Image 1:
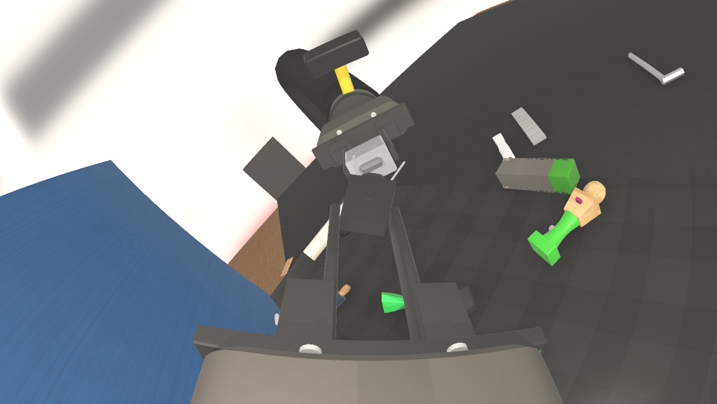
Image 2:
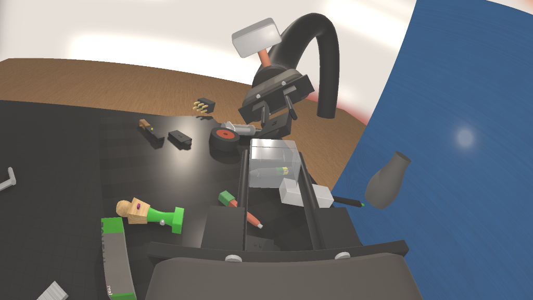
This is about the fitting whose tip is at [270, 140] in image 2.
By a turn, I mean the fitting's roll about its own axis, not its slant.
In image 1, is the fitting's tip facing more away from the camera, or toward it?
away
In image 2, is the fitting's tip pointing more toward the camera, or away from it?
toward
